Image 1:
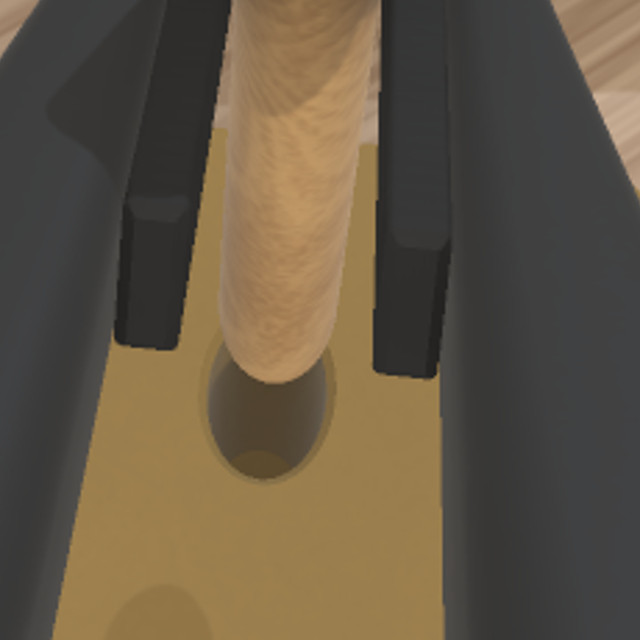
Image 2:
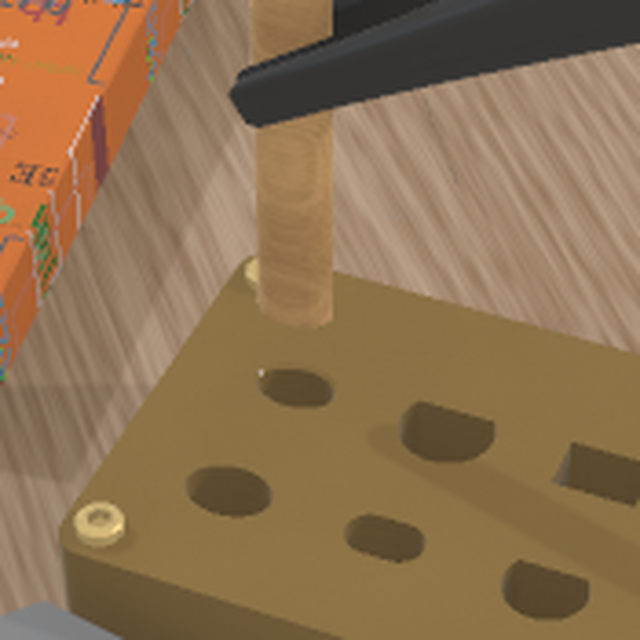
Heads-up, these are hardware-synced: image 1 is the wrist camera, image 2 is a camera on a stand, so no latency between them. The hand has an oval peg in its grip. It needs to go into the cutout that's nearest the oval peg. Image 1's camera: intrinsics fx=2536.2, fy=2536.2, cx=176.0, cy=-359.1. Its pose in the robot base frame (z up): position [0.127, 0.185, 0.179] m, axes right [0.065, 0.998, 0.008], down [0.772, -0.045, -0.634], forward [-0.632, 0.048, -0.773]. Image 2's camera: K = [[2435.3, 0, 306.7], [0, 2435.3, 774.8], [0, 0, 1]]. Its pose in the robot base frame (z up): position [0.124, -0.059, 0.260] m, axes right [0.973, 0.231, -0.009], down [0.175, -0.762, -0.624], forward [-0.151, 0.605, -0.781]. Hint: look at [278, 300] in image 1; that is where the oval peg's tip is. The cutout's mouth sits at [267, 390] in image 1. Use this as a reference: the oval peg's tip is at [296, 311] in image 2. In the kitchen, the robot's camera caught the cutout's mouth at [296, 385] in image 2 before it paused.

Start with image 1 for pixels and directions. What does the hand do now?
It's lined up and straight, so guide it straight in.

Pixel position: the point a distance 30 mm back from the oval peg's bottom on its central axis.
[302, 51]

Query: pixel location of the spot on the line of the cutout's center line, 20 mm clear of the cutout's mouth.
[279, 253]

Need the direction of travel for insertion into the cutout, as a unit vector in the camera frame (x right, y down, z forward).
[-0.01, 0.63, 0.77]

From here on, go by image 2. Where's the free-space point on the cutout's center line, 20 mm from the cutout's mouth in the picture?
[294, 276]

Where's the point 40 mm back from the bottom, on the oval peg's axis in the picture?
[292, 67]

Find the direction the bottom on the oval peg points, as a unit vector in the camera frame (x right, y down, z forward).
[0.01, 0.63, 0.78]

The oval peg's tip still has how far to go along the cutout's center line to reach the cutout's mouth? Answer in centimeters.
1.38 cm

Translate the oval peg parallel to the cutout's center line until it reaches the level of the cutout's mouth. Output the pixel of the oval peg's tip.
[297, 384]

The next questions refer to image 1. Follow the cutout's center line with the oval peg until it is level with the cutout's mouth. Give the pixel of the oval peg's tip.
[269, 391]
